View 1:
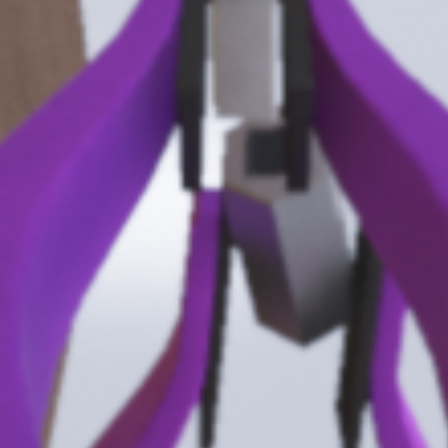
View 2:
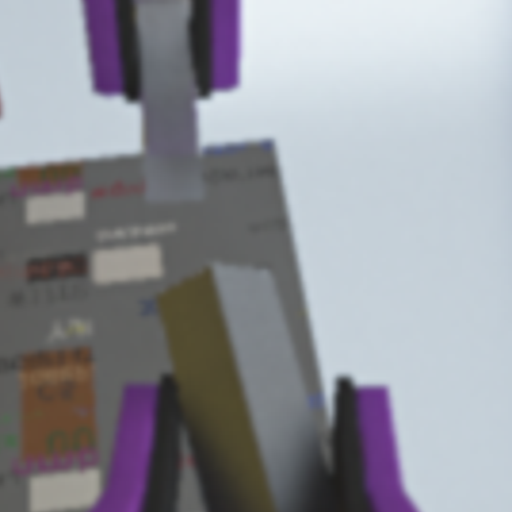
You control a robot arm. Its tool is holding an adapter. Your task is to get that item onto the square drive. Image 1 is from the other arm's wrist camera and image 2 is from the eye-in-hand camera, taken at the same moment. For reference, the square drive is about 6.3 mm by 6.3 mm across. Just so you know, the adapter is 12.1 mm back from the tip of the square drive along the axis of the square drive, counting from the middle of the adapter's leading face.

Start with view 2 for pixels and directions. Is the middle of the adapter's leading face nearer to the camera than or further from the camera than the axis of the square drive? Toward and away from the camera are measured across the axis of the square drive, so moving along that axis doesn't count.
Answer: further
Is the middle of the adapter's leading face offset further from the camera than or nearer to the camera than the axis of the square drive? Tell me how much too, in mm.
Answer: 6 mm further
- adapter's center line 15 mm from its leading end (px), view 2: (246, 422)
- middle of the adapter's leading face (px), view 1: (274, 151)
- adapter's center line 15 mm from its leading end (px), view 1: (291, 230)
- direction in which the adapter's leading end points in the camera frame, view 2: [-0.25, -0.86, 0.45]
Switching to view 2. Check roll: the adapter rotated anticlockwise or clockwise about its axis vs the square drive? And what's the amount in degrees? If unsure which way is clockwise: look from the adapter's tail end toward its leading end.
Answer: 3.3° anticlockwise
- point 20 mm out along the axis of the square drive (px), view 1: (244, 245)
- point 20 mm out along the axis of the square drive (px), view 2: (184, 313)
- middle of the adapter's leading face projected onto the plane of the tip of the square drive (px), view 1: (275, 62)
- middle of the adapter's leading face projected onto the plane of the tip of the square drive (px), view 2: (206, 221)
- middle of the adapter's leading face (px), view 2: (214, 299)
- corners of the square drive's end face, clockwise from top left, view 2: (142, 157), (202, 154), (204, 199), (146, 202)
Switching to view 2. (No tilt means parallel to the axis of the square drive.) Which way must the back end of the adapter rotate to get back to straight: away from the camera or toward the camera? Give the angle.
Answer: Toward the camera, 11.8°
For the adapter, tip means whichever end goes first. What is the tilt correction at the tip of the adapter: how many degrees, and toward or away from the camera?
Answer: 11.8° away from the camera
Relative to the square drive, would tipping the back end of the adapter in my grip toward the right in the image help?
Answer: No
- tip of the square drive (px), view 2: (174, 179)
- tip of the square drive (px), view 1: (244, 100)
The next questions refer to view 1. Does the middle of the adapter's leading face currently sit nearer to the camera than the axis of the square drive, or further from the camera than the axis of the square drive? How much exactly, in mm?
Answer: 6 mm further
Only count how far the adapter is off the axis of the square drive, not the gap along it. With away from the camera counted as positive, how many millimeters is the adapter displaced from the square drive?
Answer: 6 mm
